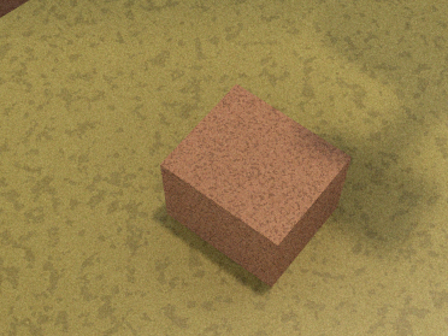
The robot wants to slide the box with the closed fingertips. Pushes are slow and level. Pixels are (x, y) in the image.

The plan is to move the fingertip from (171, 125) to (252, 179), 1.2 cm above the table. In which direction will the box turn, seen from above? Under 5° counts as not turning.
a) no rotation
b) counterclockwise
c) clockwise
c
